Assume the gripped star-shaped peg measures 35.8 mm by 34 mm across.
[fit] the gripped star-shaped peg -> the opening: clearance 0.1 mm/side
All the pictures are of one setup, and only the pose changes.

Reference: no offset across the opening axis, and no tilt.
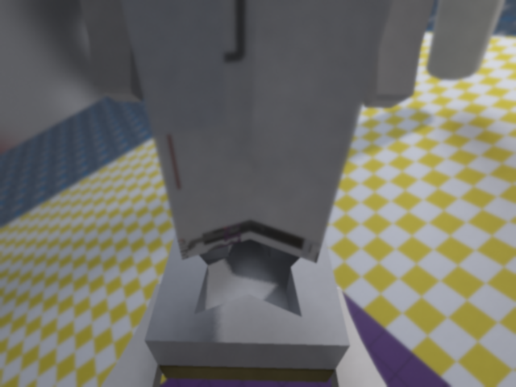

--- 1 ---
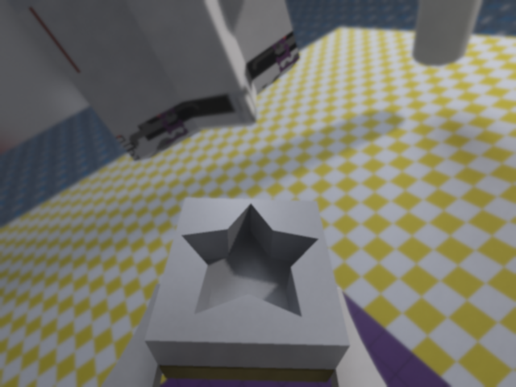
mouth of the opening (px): [249, 255]
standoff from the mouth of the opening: 0.0333 m

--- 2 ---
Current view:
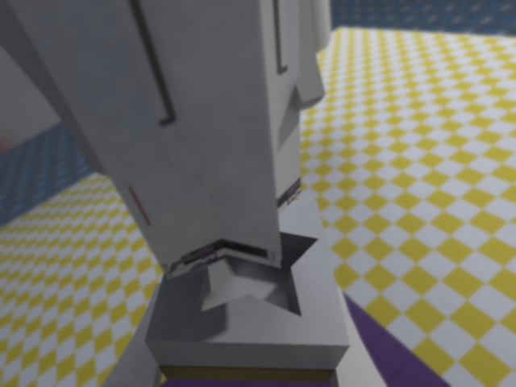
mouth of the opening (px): [249, 255]
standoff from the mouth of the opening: 0.0090 m
